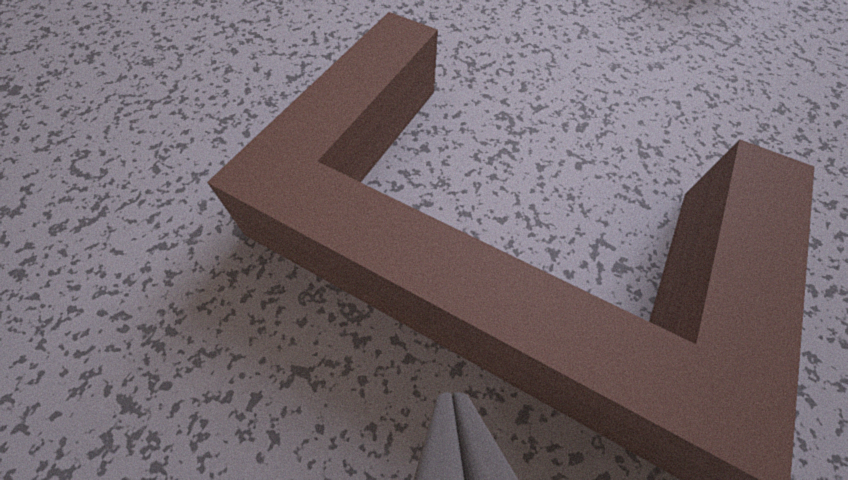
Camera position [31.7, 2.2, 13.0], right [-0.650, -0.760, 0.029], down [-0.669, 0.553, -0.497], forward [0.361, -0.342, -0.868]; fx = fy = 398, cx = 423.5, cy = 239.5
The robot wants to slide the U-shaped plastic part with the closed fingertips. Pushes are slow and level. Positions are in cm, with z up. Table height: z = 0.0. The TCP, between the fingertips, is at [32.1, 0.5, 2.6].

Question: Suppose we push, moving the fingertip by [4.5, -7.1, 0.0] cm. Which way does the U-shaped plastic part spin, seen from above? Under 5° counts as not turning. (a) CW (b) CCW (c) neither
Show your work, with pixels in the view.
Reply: The push goes from [451, 402] to [514, 156].
In the view, it goes mostly up.
The center of mass is at [495, 233]. Projected to the push's height, it's at [501, 217].
The push's line passes through the center of mass.
Pushing up, through the center of mass, slides it with almost no turn.
Answer: c

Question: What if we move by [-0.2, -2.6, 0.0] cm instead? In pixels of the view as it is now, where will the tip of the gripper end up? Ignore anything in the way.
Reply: [529, 341]
